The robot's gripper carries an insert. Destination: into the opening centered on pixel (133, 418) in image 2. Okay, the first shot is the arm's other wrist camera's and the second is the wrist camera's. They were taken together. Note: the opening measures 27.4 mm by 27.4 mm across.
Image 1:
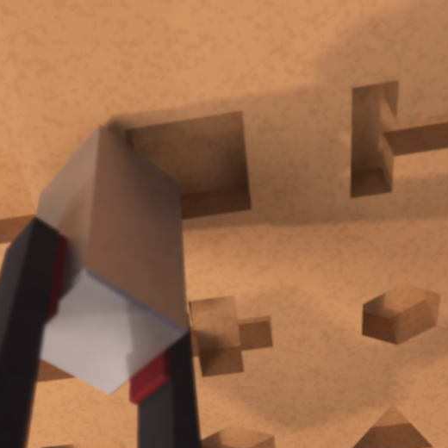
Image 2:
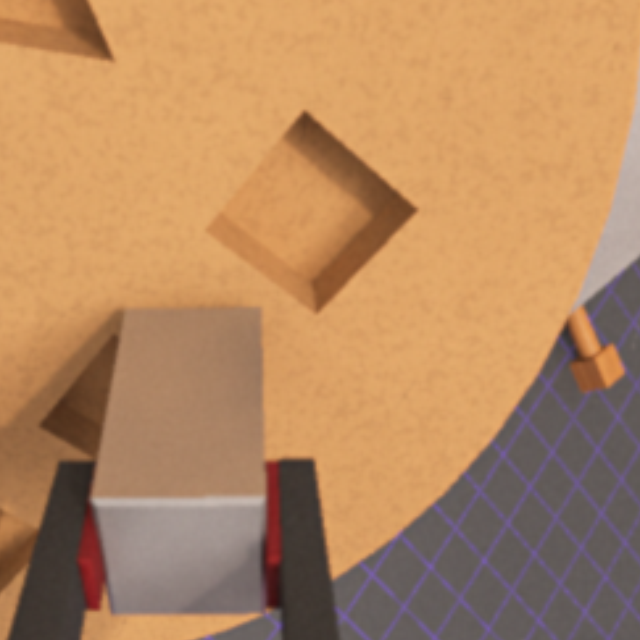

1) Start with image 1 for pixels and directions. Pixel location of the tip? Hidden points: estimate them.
[109, 186]

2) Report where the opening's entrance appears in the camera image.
[190, 171]

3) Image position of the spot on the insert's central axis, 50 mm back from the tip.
[99, 329]

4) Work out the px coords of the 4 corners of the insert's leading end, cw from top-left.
[100, 126], [174, 181], [117, 239], [44, 191]

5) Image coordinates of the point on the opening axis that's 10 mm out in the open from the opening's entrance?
[192, 194]

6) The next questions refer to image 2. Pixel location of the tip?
[197, 363]

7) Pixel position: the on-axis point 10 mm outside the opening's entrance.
[128, 449]

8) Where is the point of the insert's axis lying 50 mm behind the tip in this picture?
[184, 550]

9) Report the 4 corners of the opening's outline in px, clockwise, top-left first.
[113, 333], [230, 410], [150, 491], [37, 426]

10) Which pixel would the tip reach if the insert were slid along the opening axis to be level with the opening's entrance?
[197, 354]

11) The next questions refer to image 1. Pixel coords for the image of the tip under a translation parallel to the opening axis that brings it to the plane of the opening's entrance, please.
[109, 180]

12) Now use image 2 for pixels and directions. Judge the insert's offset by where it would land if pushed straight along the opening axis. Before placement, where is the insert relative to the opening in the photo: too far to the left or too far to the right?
It's too far to the right.

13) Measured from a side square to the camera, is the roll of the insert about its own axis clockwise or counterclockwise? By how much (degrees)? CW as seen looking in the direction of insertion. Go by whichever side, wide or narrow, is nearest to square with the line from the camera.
Counterclockwise, 6.3°

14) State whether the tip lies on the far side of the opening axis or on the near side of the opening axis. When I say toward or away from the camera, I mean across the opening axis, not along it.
Near side

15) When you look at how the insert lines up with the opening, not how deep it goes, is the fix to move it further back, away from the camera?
Yes

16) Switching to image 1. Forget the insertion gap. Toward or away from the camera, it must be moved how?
Toward the camera

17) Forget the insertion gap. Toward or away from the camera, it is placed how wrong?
Too far away from the camera

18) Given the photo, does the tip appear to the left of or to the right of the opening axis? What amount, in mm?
Left, 20 mm
